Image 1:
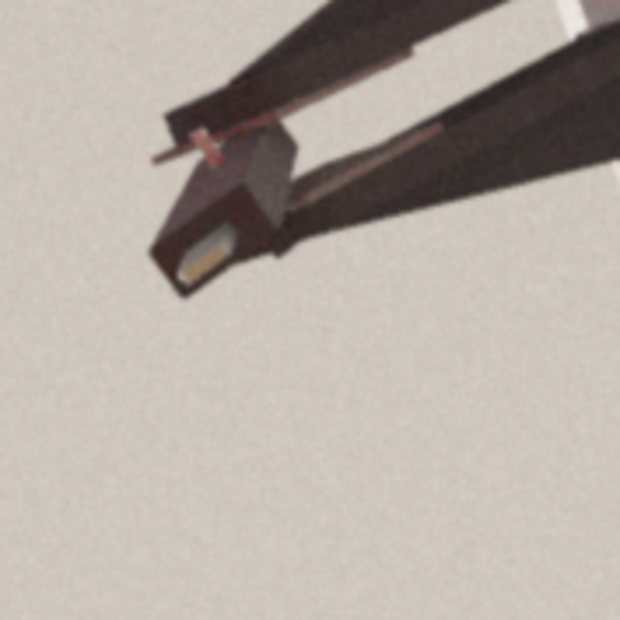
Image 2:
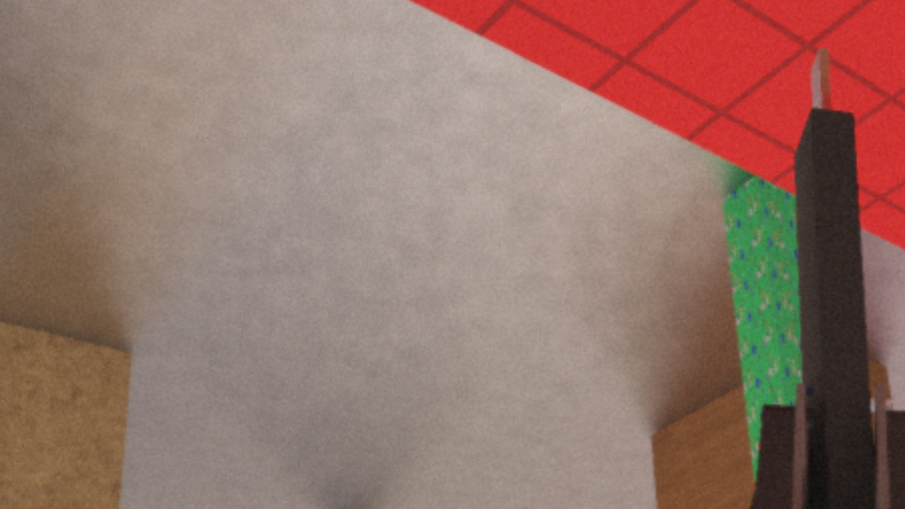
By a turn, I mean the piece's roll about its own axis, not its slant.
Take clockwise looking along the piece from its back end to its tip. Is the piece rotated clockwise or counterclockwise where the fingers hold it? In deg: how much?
clockwise, 14 degrees
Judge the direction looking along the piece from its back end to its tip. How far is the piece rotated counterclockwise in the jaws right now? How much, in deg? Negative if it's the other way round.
-14
